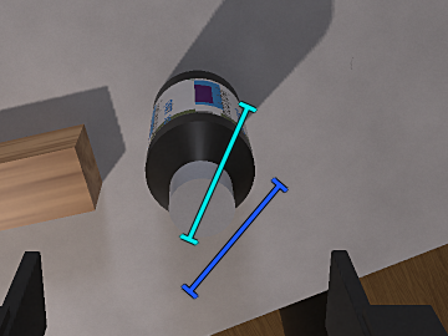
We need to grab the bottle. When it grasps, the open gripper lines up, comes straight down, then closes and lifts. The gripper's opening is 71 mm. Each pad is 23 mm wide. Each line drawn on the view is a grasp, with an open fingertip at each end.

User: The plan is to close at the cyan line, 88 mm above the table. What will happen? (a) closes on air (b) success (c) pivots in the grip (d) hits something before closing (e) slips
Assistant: b
